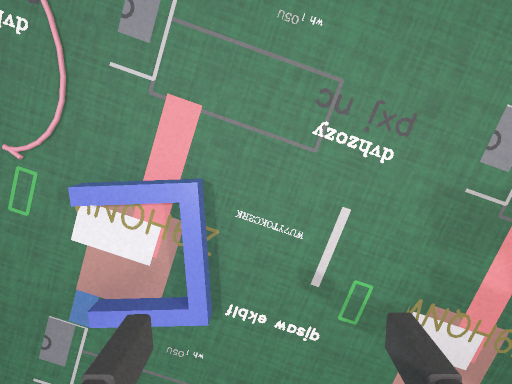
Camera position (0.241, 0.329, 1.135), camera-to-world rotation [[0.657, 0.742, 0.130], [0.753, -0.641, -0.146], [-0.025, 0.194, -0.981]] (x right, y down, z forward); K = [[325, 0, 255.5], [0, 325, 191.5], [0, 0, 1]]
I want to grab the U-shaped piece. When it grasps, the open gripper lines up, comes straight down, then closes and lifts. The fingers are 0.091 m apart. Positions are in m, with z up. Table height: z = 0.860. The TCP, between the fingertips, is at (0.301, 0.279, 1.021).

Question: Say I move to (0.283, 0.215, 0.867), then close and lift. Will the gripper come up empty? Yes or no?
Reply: No
